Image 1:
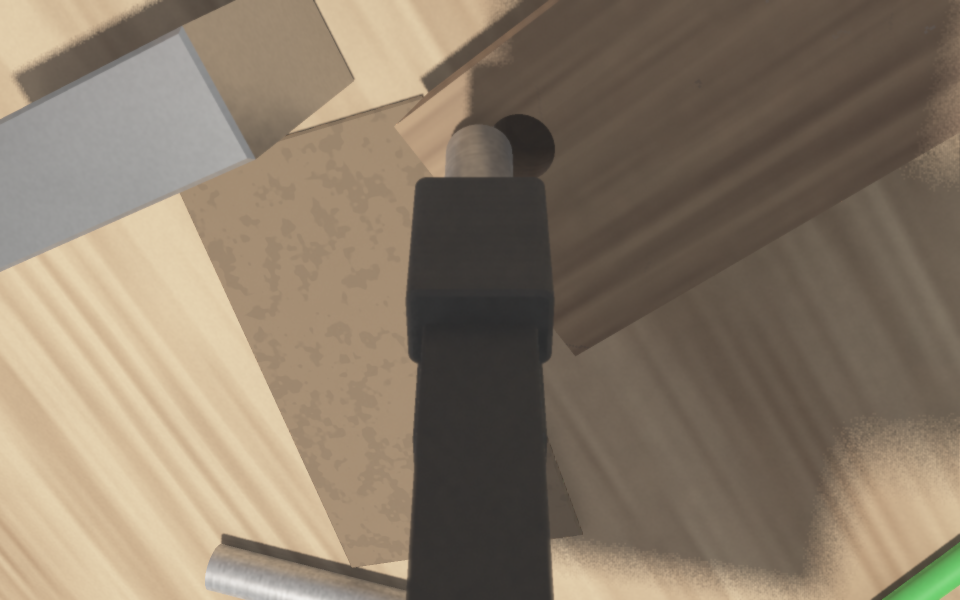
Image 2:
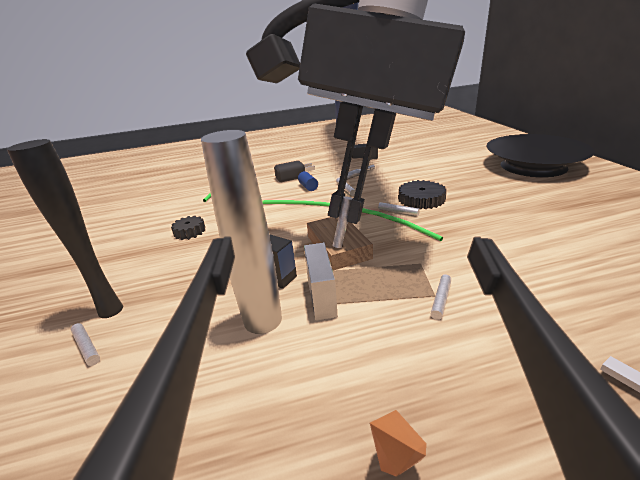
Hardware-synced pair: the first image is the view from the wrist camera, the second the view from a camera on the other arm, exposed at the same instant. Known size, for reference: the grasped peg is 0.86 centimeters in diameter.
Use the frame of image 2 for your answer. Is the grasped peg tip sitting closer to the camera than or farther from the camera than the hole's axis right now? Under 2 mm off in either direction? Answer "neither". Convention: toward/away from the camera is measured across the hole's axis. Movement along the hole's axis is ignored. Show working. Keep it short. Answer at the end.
Image 2: leading end at [337, 246], hole at [338, 245]
Image 1: leading end at [479, 153], hole at [520, 147]
Let g be the gap along the axis, d the offset away from image 2's camera, and s the offset to the right in image 2
s ≈ -1.1 mm
In image 2 it looks -0.6 mm out along the axis: 0.85 g + 0.53 d = -0.6
In image 1 it looks 3.5 mm out along the axis: 0.37 g - 0.69 d + 0.62 s = 3.5
Solving: g = 2.3 mm, d = -4.8 mm
Answer: Closer

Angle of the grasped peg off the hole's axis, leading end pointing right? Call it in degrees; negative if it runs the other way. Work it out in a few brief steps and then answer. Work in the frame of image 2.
Leading end at [337, 246]
30 mm back along its center line: [344, 214]
If it were straight, that would be at [335, 216]
The difference has a component of 9.3 px right
At about 1.17 px/mm, that's 9.3 / 1.17 = 7.9 mm
Its back end leans asin(7.9 / 30) = 15° that way, so its leading end points left
Answer: -15

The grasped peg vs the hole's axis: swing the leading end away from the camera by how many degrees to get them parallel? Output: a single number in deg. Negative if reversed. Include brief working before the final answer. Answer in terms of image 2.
Leading end at [337, 246]
30 mm back along its center line: [344, 214]
If it were straight, that would be at [335, 216]
The difference has a component of 2.5 px farther from the camera
At about 0.54 px/mm, that's 2.5 / 0.54 = 4.6 mm
Its back end leans asin(4.6 / 30) = 9° that way, so its leading end points closer to the camera
Answer: 9
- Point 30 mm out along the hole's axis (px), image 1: [464, 235]
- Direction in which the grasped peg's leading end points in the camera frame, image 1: [0.00, -0.62, 0.79]
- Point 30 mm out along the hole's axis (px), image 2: [336, 215]
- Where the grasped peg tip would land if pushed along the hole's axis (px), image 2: [337, 248]
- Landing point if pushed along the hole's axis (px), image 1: [483, 148]

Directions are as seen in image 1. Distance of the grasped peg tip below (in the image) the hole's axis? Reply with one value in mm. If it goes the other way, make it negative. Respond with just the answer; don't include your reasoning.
0.4
